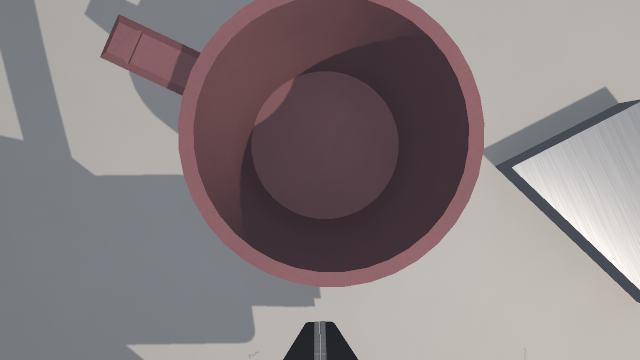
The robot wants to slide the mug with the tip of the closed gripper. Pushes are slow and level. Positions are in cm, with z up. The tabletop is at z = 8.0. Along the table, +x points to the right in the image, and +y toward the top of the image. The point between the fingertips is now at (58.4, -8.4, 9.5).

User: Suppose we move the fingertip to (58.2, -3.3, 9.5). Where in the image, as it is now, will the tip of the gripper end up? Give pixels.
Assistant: (313, 202)

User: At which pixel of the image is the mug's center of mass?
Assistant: (309, 135)

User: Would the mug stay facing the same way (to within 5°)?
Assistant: Yes
